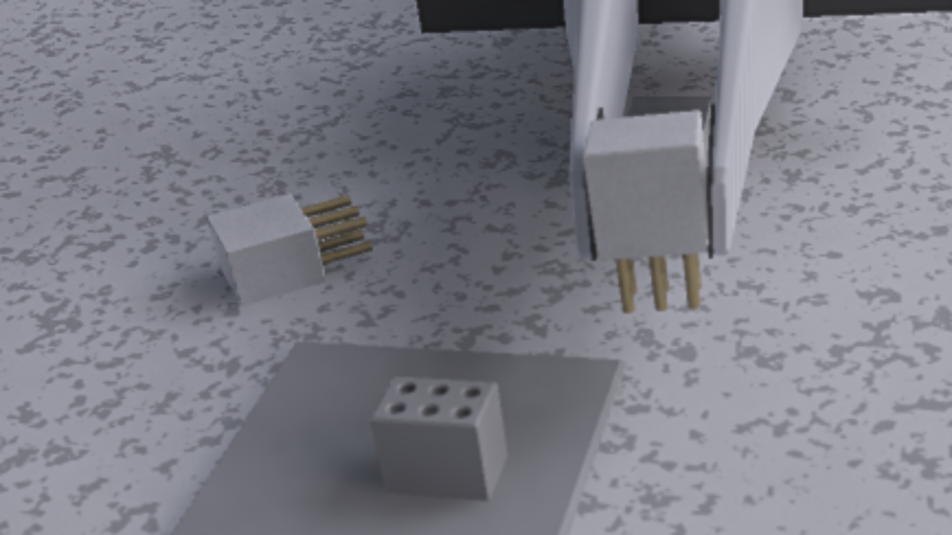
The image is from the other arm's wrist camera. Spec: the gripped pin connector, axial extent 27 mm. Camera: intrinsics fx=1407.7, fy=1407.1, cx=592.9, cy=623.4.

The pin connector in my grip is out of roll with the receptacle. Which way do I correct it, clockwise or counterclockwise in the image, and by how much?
Clockwise, by 7°.
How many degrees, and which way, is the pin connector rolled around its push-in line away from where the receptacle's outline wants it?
7° counterclockwise.
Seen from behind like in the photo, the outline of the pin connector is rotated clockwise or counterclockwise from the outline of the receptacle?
counterclockwise
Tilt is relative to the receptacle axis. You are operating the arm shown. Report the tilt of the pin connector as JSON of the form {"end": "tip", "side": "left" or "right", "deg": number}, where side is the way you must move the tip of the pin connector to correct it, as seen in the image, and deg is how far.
{"end": "tip", "side": "left", "deg": 4}
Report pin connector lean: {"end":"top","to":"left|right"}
{"end":"top","to":"left"}
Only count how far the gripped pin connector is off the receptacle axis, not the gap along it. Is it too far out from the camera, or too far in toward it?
Too far out from the camera, 17.2 mm.
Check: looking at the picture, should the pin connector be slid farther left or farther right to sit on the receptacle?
Farther left
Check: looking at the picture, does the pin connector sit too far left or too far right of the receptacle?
Too far right
